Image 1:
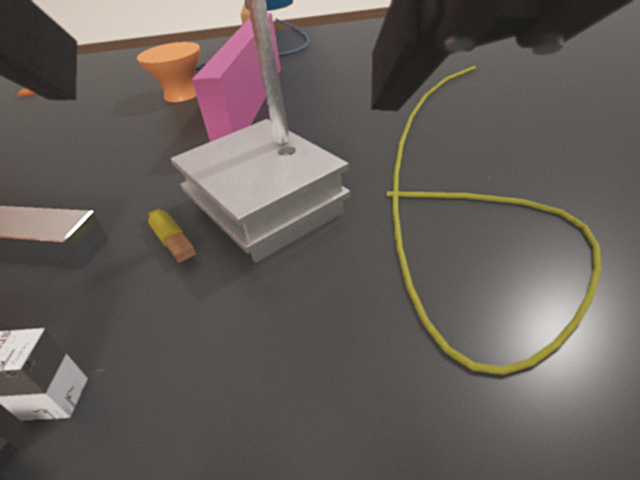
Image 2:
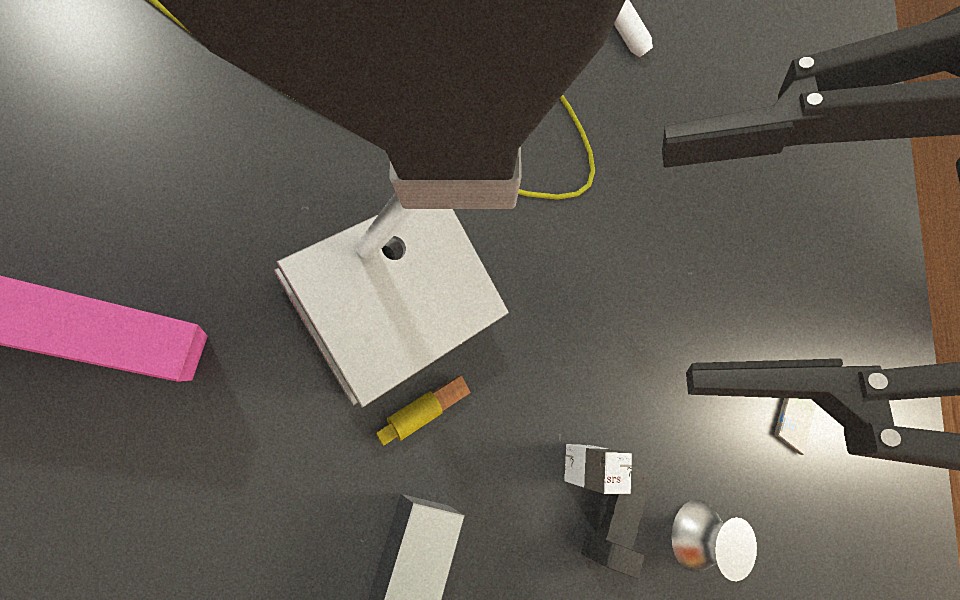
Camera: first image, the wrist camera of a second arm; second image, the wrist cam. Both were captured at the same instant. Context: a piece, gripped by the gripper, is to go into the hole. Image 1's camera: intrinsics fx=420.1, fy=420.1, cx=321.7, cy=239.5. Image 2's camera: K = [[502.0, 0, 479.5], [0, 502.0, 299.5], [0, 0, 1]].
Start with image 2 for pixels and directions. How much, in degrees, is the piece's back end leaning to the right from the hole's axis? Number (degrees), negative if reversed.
-2
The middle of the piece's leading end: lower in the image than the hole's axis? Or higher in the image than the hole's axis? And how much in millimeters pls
lower, 1.7 mm
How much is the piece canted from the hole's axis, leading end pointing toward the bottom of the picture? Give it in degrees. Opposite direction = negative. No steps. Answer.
-1
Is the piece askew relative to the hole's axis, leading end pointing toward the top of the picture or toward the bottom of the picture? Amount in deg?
up, 1 degree
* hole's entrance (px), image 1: (286,151)
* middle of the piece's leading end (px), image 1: (282,139)
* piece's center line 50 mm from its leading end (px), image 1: (263,41)
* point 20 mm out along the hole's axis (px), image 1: (280,115)
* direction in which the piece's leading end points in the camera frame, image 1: [0.12, 0.77, 0.63]
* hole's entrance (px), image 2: (393,247)
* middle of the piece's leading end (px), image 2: (366,248)
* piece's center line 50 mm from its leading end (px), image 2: (397,212)
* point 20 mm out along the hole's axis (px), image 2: (408,235)
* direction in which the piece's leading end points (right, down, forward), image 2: [-0.39, 0.12, 0.91]
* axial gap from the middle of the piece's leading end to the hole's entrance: 1.2 mm
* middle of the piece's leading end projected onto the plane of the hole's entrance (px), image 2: (366,248)
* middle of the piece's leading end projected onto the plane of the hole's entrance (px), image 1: (282,141)
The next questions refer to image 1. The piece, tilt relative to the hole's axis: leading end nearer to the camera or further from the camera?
nearer
